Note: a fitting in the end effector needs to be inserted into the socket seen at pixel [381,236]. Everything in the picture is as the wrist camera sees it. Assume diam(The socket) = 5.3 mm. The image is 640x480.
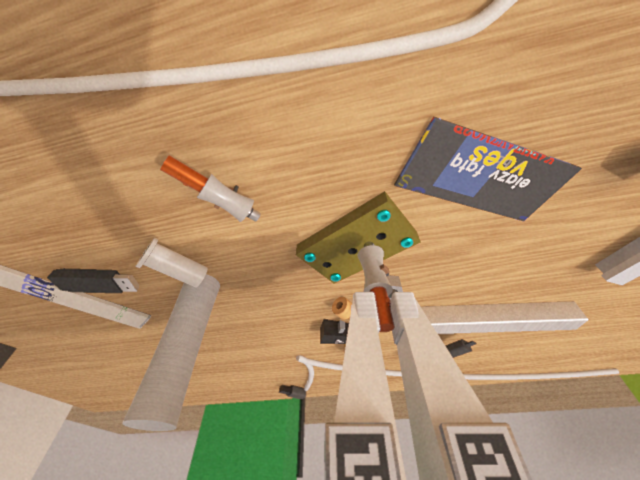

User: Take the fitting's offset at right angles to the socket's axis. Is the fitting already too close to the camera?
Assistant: Yes
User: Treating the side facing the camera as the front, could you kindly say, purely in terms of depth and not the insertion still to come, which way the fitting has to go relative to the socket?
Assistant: Toward the back
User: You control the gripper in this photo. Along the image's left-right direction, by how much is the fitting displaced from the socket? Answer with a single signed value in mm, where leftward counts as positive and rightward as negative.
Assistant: +7.0 mm
